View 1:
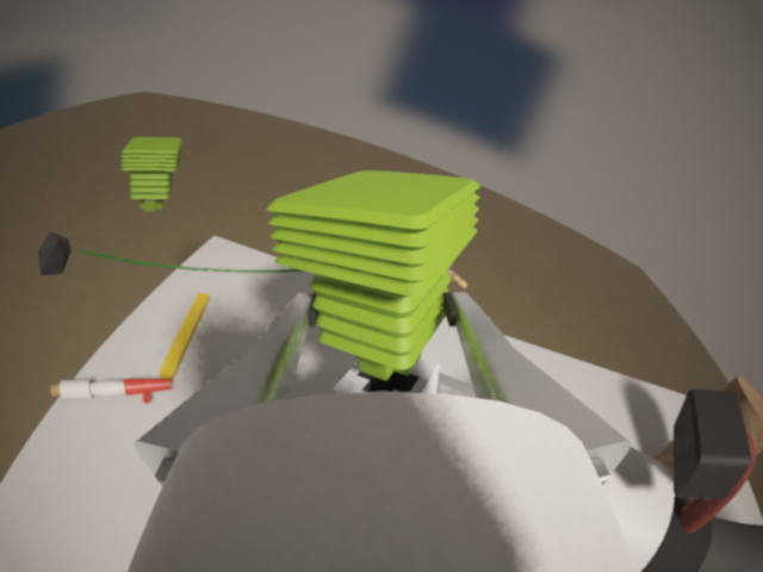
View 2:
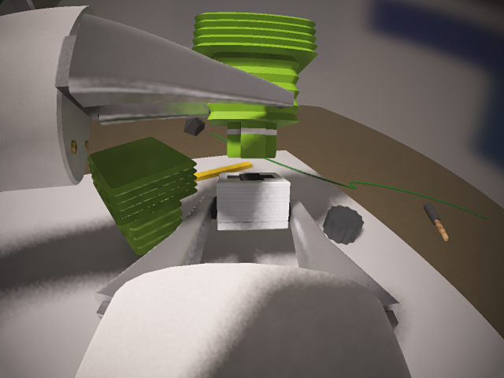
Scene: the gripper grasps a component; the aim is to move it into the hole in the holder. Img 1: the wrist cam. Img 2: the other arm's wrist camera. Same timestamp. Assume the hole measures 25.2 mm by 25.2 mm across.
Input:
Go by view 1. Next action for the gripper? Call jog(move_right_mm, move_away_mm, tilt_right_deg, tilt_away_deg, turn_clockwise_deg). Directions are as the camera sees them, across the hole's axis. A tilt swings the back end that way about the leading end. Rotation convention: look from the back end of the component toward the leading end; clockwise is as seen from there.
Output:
jog(0.0, 0.0, 0, 0, 0)

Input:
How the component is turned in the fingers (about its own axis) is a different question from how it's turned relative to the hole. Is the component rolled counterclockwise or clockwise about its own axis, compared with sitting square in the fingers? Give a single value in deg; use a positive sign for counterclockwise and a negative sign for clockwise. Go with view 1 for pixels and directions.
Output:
-29

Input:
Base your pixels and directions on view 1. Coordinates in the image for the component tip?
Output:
[387, 358]

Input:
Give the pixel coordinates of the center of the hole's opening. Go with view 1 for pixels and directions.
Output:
[388, 376]

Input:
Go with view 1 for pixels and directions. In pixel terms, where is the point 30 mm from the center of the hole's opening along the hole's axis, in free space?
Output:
[387, 320]

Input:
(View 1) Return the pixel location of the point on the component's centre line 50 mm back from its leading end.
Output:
[384, 245]

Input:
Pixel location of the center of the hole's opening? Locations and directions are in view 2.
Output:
[250, 176]

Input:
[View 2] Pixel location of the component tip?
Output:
[250, 157]

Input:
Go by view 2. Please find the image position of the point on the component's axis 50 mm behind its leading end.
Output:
[251, 66]

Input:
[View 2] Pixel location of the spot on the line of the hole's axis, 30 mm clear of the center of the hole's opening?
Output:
[251, 120]

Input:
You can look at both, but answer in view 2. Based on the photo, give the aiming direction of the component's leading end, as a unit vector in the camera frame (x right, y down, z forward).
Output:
[-0.01, 0.98, 0.20]

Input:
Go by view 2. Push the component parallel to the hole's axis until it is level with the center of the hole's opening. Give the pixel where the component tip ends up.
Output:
[250, 176]

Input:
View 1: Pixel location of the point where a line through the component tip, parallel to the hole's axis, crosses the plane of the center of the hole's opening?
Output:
[388, 376]
